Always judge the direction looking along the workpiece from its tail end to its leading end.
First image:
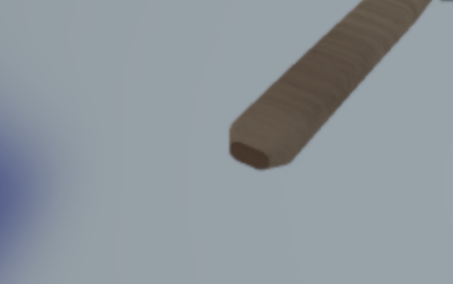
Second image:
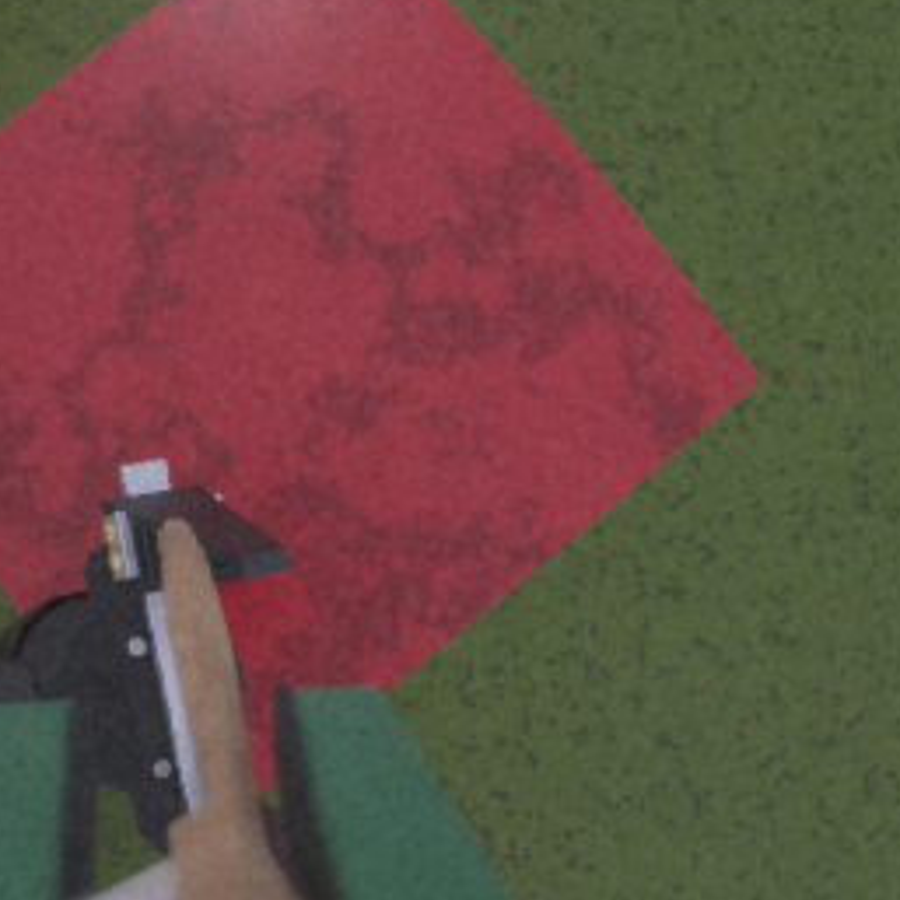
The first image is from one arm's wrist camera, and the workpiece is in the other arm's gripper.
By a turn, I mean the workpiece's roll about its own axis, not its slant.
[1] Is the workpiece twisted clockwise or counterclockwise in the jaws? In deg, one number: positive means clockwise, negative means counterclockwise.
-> -27
